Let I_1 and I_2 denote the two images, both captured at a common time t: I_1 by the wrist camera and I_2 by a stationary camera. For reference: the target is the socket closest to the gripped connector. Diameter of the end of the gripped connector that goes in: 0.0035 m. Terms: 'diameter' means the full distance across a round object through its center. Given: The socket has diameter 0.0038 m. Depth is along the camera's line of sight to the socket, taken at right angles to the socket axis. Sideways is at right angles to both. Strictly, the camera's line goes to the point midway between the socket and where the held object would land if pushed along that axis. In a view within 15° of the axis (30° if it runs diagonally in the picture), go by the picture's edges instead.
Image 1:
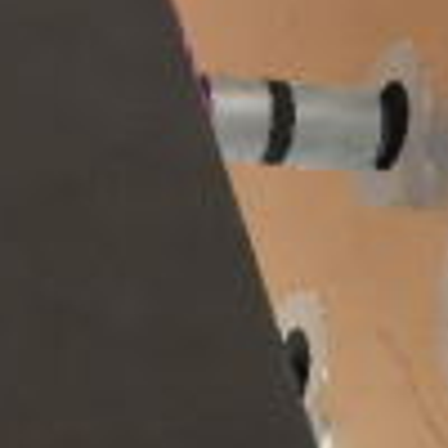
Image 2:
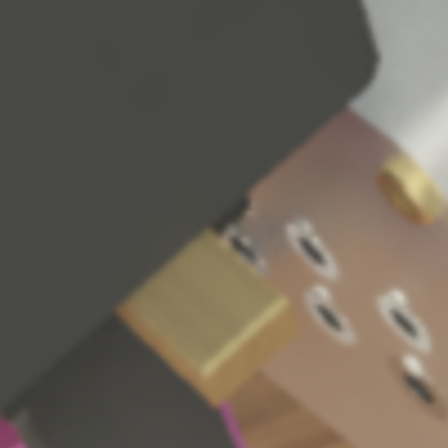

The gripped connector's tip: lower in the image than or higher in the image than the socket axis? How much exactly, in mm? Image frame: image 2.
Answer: 0.5 mm lower

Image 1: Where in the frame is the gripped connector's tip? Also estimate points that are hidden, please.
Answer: (377,131)

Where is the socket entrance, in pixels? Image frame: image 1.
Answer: (389,126)

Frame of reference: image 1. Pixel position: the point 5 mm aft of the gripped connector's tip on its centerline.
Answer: (261,121)

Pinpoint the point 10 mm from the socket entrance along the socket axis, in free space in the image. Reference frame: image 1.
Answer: (161,83)

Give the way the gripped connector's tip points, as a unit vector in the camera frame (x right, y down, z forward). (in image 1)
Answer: [0.99, 0.10, 0.13]

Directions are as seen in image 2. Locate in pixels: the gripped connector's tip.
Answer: (244,255)

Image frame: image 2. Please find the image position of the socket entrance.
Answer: (242,249)

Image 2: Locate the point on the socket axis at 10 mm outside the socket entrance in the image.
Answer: (170,316)

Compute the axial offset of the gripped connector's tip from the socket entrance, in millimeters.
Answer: 0.3

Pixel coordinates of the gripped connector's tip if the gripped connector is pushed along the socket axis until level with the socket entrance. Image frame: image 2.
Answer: (246,253)

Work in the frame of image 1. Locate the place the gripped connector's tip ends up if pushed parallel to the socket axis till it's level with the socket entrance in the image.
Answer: (383,132)
